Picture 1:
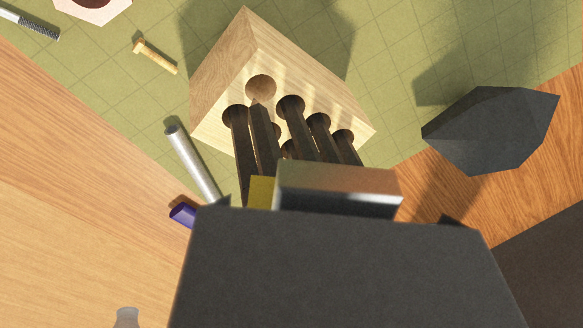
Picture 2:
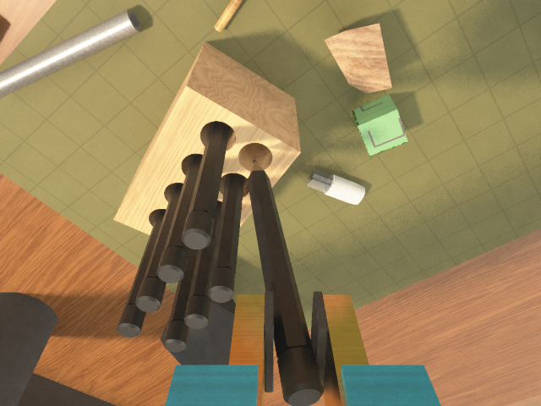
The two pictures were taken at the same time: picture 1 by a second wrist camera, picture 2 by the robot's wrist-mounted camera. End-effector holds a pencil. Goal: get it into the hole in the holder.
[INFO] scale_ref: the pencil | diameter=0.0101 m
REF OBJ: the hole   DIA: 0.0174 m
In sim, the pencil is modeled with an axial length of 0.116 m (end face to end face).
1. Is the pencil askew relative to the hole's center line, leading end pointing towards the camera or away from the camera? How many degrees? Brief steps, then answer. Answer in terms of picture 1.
If it were straight, the pencil would be seen about 32° from end-on
It's seen about 23° from end-on
Its back end leans 32 - 23 = 9° towards the camera, so its leading end points away from the camera
Answer: Away, 9°

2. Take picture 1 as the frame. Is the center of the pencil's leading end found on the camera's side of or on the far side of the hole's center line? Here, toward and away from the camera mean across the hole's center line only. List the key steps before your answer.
Picture 1: leading end at (253, 99), hole at (260, 88)
Picture 2: leading end at (254, 160), hole at (255, 157)
Let g be the gap along the axis, d the offset away from picture 1's camera, and s the offset to the right in picture 1
s ≈ -5.0 mm
In picture 1 it looks 3.9 mm out along the axis: 0.51 g + 0.86 d + 0.02 s = 3.9
In picture 2 it looks -0.4 mm across the axis (right is positive): -0.92 d + 0.38 s = -0.4
Solving: g = 10.6 mm, d = -1.6 mm
Answer: Camera's side
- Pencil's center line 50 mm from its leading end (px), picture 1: (265, 146)
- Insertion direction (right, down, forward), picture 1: [-0.21, -0.64, 0.74]
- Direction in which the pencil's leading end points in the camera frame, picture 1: [-0.18, -0.53, 0.83]
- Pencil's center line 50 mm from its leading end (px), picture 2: (268, 226)
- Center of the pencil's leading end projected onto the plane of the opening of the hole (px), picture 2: (255, 148)
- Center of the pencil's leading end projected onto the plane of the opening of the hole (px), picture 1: (251, 88)

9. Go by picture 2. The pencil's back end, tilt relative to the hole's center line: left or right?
Right
